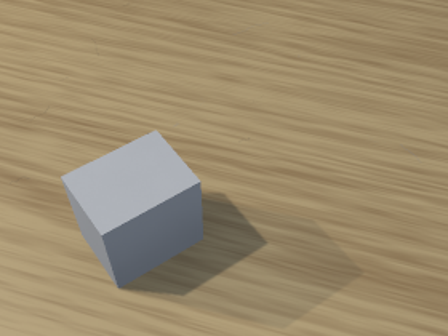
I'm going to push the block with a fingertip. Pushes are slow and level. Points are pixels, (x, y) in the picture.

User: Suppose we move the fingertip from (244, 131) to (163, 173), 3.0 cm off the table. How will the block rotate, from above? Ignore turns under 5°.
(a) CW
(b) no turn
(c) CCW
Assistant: b

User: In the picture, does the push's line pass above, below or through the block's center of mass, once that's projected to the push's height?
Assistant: Through it

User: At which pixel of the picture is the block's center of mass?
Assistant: (137, 210)
